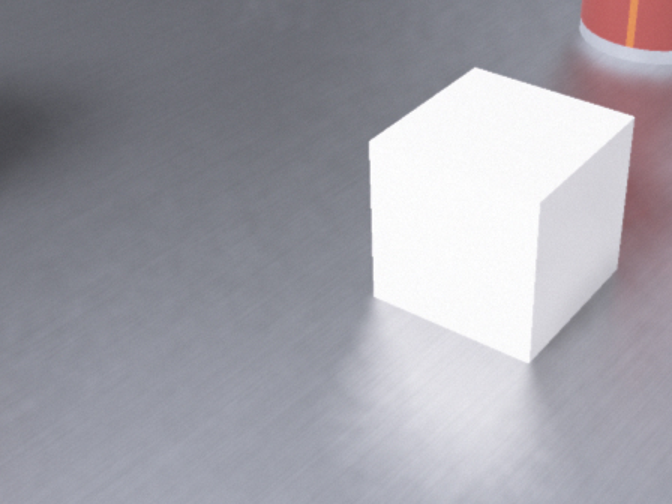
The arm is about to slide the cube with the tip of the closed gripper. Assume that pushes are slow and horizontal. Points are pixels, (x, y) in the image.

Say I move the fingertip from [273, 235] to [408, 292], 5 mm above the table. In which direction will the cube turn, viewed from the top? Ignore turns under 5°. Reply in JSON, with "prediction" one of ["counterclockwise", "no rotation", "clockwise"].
{"prediction": "counterclockwise"}
